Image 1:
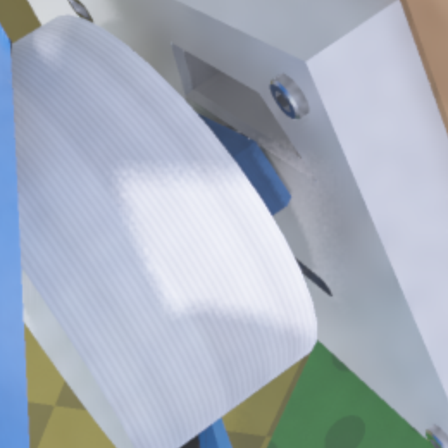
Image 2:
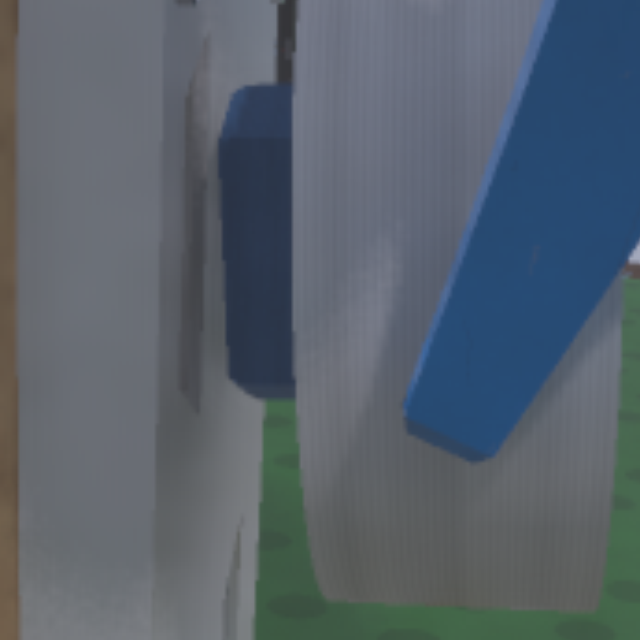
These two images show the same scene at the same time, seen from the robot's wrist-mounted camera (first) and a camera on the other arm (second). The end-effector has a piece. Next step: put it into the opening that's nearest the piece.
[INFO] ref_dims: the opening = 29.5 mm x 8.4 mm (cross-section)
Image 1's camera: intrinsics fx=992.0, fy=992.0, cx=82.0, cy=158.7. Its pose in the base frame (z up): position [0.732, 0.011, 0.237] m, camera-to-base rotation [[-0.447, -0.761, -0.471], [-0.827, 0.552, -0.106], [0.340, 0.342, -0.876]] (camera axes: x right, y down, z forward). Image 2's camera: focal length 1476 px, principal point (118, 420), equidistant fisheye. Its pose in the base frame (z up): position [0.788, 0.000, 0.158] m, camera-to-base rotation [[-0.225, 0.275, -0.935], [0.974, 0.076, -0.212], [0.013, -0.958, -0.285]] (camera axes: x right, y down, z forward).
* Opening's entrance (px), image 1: (227, 100)
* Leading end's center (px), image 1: (223, 142)
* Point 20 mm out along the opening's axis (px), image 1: (86, 195)
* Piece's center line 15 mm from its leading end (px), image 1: (122, 209)
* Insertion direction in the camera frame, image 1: [0.83, -0.55, 0.11]
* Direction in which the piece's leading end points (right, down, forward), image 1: [0.82, -0.54, 0.18]
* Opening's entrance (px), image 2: (194, 235)
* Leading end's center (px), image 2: (231, 254)
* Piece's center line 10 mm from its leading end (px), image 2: (351, 254)
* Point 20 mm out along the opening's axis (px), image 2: (448, 250)
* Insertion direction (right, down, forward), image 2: [-0.97, -0.08, 0.21]
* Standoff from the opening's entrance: 2.1 mm
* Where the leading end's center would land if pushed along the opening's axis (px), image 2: (206, 252)
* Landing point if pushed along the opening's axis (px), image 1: (237, 133)

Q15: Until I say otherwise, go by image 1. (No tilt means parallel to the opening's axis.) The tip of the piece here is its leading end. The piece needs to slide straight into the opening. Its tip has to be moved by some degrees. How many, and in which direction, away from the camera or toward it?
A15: 5 degrees, toward the camera.

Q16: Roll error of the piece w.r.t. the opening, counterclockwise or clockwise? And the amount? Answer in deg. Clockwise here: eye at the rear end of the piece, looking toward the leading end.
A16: 3 degrees counterclockwise

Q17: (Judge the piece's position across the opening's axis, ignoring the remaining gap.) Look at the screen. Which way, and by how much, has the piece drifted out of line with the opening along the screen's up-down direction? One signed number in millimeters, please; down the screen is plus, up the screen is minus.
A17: +3.9 mm

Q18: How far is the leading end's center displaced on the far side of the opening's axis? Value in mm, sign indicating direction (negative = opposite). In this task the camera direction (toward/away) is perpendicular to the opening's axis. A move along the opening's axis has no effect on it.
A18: 5.2
